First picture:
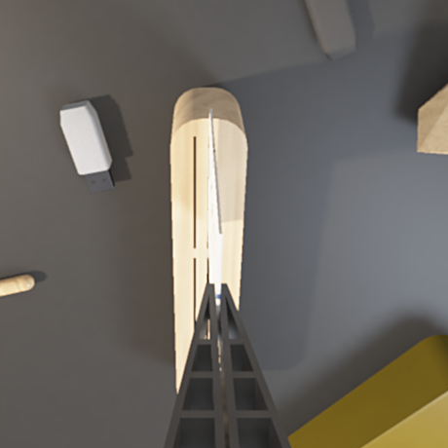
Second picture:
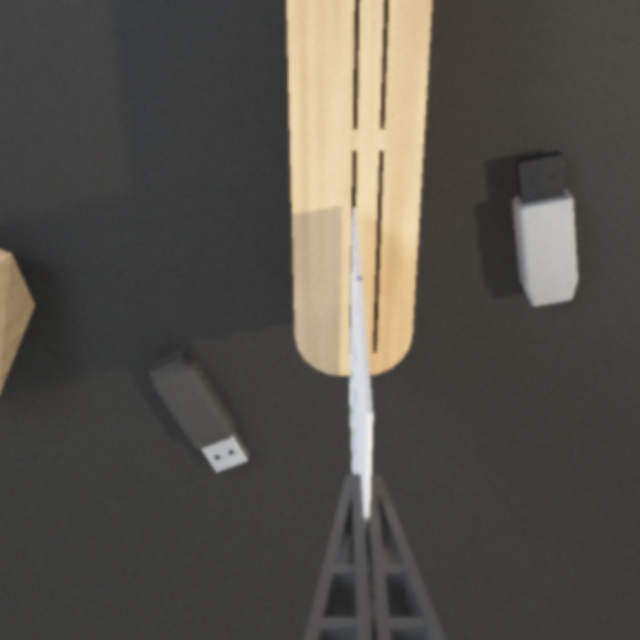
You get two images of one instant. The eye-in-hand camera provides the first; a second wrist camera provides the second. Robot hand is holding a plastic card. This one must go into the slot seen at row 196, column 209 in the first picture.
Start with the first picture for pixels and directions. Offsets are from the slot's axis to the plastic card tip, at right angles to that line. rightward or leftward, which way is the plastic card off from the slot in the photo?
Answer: rightward
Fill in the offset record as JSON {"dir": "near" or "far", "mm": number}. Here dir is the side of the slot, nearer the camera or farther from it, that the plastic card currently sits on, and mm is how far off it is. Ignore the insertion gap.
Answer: {"dir": "near", "mm": 12.5}
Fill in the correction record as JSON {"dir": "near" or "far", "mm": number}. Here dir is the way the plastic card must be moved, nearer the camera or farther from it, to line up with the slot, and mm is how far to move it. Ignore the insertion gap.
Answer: {"dir": "far", "mm": 12.5}
